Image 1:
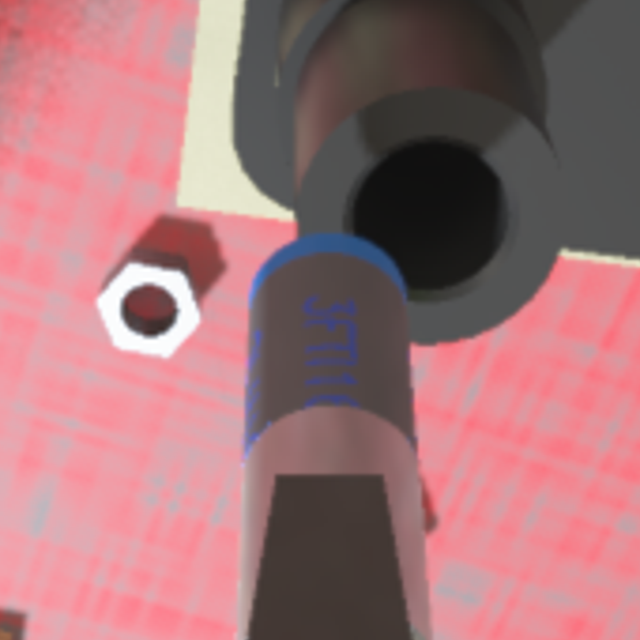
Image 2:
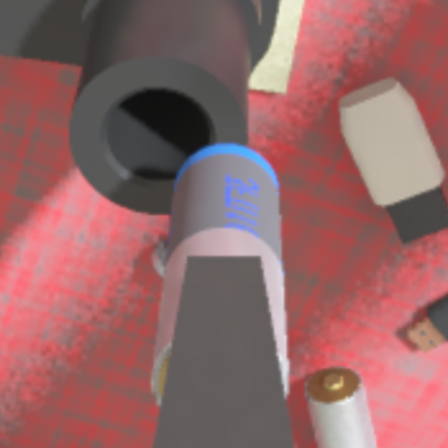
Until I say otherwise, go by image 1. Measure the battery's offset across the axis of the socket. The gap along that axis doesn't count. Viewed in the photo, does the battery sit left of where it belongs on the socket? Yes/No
Yes
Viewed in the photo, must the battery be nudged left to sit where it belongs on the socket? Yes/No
No
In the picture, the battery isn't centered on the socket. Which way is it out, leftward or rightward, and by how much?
Leftward, 10 mm
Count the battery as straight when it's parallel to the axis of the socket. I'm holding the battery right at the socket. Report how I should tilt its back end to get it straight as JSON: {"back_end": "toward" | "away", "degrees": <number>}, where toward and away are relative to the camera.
{"back_end": "toward", "degrees": 8.0}
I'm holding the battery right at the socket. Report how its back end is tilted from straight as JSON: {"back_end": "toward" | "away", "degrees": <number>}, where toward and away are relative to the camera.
{"back_end": "away", "degrees": 8.0}
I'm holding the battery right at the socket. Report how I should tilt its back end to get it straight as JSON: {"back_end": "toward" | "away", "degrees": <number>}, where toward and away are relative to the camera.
{"back_end": "toward", "degrees": 8.0}
